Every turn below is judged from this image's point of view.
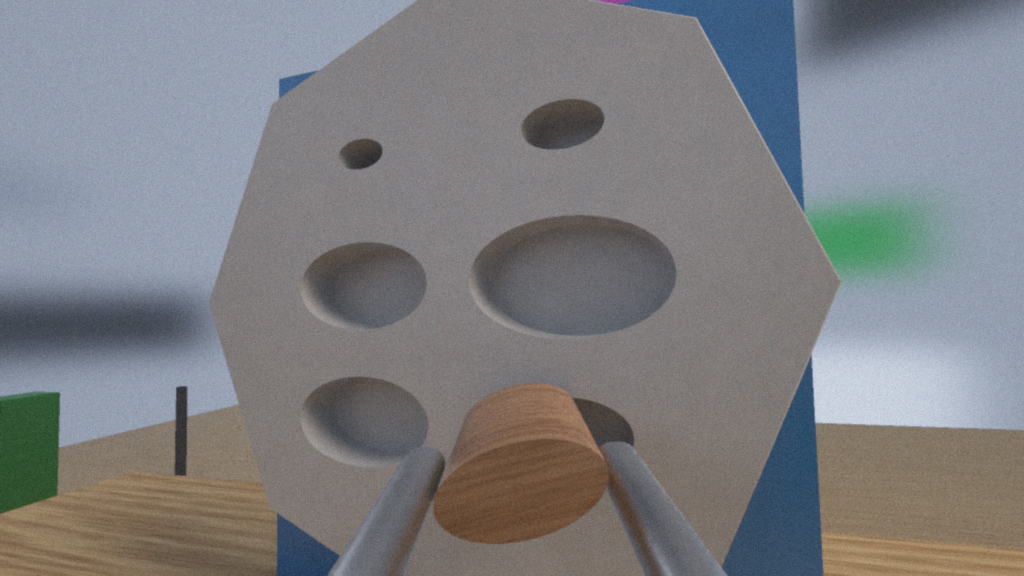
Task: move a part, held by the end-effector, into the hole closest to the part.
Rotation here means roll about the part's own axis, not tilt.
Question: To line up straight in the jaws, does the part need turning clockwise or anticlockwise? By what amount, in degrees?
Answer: clockwise, 13.1°
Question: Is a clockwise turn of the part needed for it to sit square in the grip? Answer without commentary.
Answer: yes
